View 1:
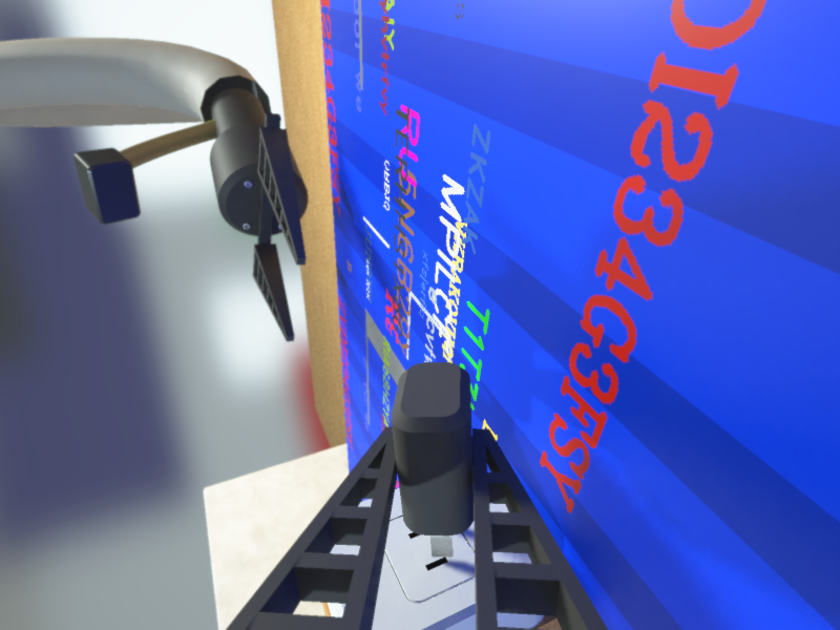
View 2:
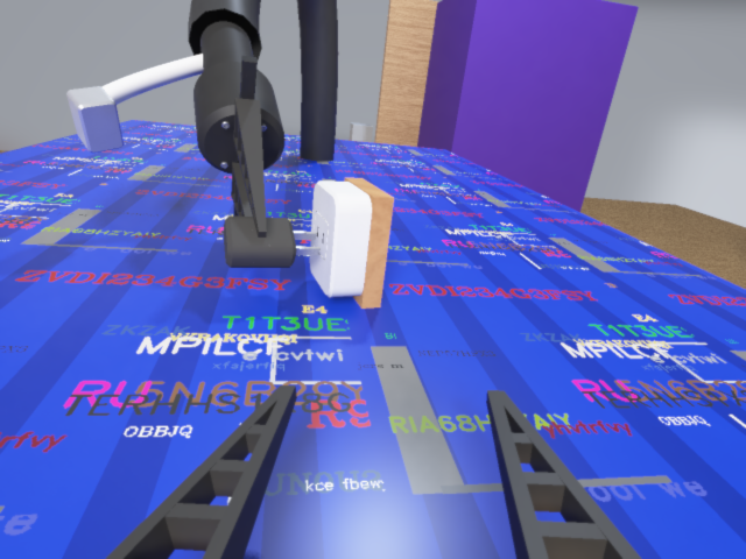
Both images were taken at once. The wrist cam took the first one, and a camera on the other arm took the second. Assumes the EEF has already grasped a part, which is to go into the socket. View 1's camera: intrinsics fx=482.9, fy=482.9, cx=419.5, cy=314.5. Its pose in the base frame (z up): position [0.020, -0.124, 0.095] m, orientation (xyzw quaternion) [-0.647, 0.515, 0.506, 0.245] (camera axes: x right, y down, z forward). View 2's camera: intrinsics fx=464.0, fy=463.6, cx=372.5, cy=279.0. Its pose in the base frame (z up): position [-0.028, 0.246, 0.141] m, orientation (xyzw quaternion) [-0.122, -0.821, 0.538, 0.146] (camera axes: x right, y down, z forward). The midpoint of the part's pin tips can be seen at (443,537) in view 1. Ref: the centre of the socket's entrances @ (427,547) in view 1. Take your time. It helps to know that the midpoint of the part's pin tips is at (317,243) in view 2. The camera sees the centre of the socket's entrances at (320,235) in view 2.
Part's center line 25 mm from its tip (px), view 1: (438,476)
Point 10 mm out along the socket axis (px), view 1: (426,523)
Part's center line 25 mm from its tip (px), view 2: (278,242)
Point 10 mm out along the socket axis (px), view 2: (304,235)
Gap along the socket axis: 1 mm
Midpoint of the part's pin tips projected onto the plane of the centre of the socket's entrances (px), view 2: (319,243)
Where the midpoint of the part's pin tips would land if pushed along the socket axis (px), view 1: (443,541)
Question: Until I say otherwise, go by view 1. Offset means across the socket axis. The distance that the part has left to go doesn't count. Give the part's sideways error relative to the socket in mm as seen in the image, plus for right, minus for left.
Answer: +5 mm
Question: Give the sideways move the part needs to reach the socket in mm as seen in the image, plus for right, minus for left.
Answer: -5 mm
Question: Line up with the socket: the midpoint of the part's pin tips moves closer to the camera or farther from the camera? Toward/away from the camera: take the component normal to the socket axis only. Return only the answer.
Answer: Closer
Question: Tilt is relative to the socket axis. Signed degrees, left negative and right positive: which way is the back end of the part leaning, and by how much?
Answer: -2°
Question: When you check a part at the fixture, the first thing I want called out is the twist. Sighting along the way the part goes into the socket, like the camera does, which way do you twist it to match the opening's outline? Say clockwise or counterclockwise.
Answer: counterclockwise
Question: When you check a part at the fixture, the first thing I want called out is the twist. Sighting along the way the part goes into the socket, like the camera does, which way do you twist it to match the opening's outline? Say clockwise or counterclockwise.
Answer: counterclockwise
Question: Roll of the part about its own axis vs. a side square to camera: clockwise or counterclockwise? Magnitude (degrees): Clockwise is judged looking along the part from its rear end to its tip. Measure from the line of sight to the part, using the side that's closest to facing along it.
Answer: 6 degrees clockwise
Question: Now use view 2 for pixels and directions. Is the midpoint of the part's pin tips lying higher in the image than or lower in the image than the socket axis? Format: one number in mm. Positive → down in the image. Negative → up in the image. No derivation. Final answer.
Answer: 5
